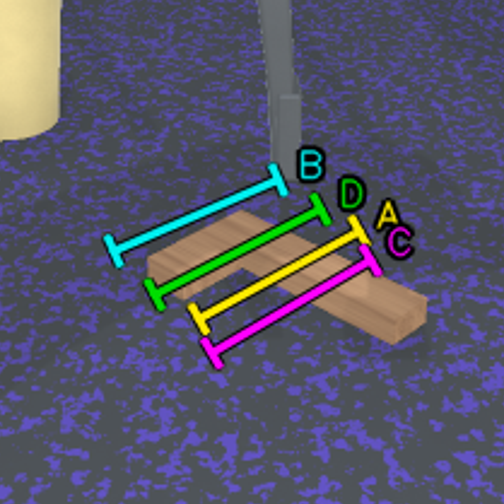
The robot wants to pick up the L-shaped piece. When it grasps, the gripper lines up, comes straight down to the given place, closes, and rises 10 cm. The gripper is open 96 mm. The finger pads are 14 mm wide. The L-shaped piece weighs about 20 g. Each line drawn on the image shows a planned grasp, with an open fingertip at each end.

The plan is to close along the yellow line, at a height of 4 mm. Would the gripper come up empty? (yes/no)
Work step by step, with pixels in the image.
Open fingertips: (198, 318) and (359, 231)
Way in: clear.
The fingers overlap it by 8 mm from their tips.
Width at the pads: 20 mm
Once gripped, the pads press on it head-on.
Weight: about 20 g
Center of mass: (281, 269), 7 mm horizontally from the middle of where it's gripped
The pads can hold that.
Answer: no
